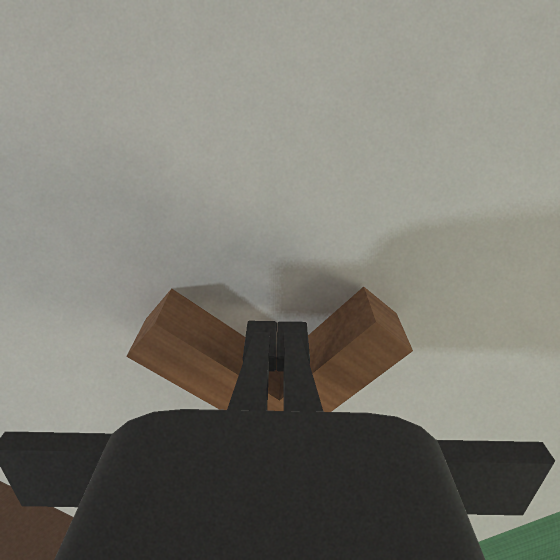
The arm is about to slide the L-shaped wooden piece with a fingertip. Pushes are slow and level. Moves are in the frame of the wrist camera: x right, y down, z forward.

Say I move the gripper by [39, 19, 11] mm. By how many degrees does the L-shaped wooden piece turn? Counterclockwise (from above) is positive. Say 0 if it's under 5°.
-32
